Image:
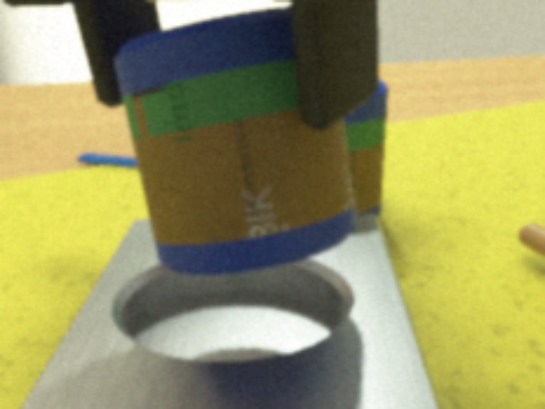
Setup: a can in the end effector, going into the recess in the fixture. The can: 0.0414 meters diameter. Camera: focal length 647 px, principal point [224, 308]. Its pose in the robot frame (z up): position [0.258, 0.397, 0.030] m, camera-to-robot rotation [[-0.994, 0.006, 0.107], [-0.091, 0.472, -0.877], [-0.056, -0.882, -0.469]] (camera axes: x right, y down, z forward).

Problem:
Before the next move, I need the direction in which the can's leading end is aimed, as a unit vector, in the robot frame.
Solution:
[-0.15, 0.18, -0.97]
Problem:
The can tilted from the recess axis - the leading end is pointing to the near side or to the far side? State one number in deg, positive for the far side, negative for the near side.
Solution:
-11
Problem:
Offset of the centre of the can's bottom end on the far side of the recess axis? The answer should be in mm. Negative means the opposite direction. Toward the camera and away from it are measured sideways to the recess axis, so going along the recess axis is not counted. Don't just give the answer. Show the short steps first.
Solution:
Leading end at [257, 248], recess at [232, 295]
Gap along the axis ≈ 11.9 mm
Pushed straight in, it lands at [259, 299]
Its miss has a component of 4.5 px to the near side
Scale that way ≈ 2.08 px/mm
Offset = 4.5 / 2.08 = 2.2 mm
Answer: -2.2
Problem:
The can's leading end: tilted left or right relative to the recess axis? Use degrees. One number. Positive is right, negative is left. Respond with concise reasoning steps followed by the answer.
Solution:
Leading end at [257, 248]
30 mm back along its center line: [231, 99]
If it were straight, that would be at [252, 99]
The difference has a component of 20.6 px left
At about 5.24 px/mm, that's 20.6 / 5.24 = 3.9 mm
Its top leans asin(3.9 / 30) = 7° that way, so its leading end points right
Answer: 7
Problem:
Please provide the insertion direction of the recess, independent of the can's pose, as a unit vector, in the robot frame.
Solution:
[0.00, 0.00, -1.00]
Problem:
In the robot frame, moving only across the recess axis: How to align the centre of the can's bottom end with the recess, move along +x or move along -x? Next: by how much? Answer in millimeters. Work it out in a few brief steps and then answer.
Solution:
Move right ≈ -5.9 mm, along [-1.00, -0.08, 0.00]
Move to the far side ≈ 2.2 mm, along [0.08, -1.00, 0.00]
x: -5.9 × -1.0 + 2.2 × 0.08 = 6.1 mm
Answer: +x, 6.1 mm
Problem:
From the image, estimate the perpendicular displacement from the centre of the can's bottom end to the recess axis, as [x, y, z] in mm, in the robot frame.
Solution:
[6.1, -1.7, 0.0]
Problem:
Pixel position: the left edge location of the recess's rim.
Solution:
[121, 301]
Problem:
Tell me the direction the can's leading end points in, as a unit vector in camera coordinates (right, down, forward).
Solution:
[0.18, 0.94, 0.28]
